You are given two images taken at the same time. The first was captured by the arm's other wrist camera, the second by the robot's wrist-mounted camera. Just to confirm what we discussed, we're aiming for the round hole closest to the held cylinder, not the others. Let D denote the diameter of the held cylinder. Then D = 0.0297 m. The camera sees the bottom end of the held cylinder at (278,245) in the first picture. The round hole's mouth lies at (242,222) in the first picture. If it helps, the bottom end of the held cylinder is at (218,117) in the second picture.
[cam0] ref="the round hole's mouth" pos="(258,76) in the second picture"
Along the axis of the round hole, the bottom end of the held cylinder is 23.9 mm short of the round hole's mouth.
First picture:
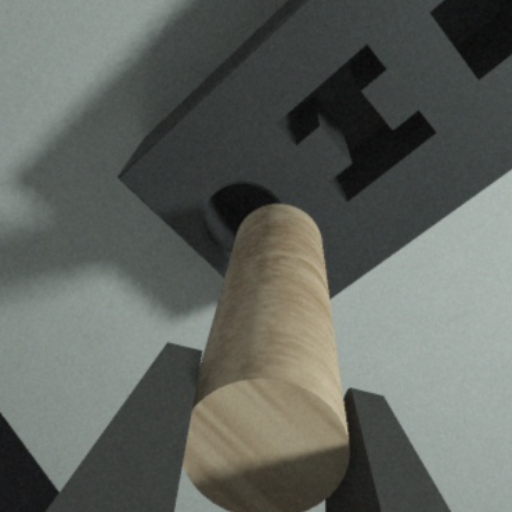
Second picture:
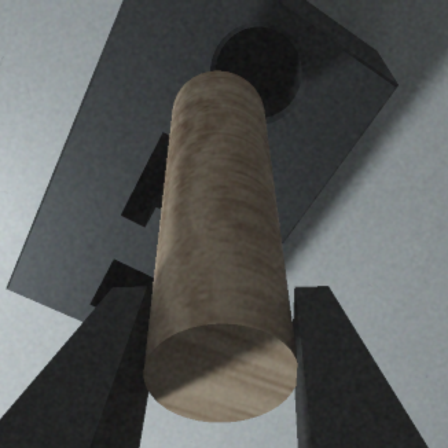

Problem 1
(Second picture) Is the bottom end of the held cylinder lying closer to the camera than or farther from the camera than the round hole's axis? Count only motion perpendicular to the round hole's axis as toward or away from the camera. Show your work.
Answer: The second picture: leading end at (218,117), round hole at (258,76)
The first picture: leading end at (278,245), round hole at (242,222)
Let g be the gap along the axis, d the offset away from the second picture's camera, and s the offset to the right in the second picture
s ≈ -12.0 mm
In the second picture it looks 12.4 mm out along the axis: 0.26 g + 0.96 d + 0.1 s = 12.4
In the first picture it looks 6.2 mm out along the axis: 0.43 g - 0.88 d - 0.23 s = 6.2
Solving: g = 23.8 mm, d = 7.7 mm
So: Farther
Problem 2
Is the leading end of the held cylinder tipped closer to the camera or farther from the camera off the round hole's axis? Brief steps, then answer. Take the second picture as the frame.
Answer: If it were straight, the held cylinder would be seen about 19° from end-on
It's seen about 26° from end-on
Its rear end leans 26 - 19 = 7° farther from the camera, so its leading end points closer to the camera
So: Closer
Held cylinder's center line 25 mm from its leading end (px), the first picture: (276,272)
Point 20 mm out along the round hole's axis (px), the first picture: (238,246)
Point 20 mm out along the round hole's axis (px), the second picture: (258,93)
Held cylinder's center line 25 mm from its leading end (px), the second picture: (219,157)
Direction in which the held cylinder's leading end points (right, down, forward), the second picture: [-0.05, -0.72, 0.69]
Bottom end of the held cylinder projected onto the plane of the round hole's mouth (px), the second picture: (222,94)
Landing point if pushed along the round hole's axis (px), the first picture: (279,216)
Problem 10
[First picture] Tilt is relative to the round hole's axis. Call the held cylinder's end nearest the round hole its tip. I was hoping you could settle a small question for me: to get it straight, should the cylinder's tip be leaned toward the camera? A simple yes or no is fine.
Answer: Yes
